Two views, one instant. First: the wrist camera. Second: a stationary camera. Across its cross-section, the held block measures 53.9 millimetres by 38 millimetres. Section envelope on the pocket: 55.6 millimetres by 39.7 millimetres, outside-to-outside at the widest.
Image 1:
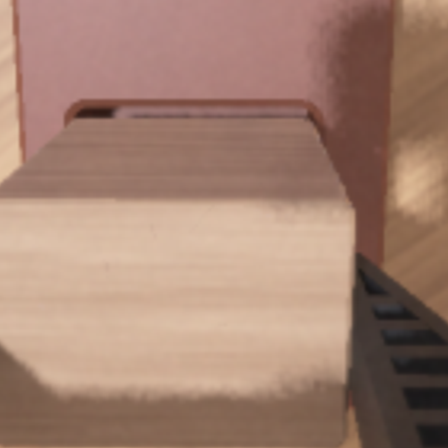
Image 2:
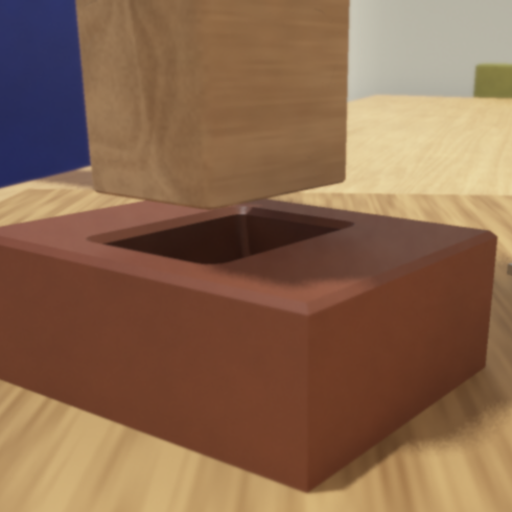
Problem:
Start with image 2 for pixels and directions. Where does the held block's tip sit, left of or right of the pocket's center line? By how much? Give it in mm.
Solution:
0.0 mm
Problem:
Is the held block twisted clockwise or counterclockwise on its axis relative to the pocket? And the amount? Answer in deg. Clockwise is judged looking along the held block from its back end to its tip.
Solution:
0 deg
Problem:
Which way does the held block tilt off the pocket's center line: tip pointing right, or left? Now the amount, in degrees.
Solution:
0 deg
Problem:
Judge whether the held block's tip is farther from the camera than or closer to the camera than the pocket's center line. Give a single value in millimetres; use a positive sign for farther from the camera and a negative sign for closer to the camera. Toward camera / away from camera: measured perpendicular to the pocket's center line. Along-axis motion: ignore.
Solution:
0.0
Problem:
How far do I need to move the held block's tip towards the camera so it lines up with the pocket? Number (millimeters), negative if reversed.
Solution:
0.0
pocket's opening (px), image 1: (194, 194)
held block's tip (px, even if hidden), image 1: (192, 204)
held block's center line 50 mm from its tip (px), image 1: (179, 261)
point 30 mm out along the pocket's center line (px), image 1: (188, 223)
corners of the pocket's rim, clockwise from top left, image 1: (71, 108), (316, 108), (311, 277), (78, 276)
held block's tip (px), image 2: (226, 186)
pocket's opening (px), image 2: (227, 230)
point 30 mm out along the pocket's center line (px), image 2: (223, 106)
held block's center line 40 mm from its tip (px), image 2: (220, 10)
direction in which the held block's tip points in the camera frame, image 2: [-0.02, 0.93, 0.37]
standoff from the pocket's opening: 11.0 mm
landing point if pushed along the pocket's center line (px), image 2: (227, 230)
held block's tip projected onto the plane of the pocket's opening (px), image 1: (194, 194)
